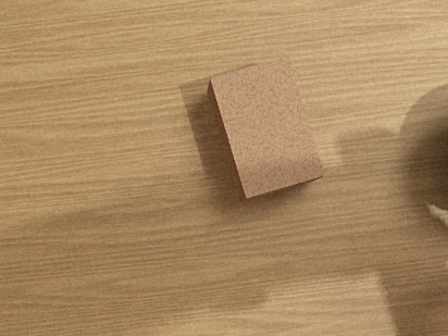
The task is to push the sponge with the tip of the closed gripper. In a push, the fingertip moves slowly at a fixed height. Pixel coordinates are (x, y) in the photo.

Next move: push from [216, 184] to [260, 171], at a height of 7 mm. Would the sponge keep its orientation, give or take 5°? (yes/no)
no
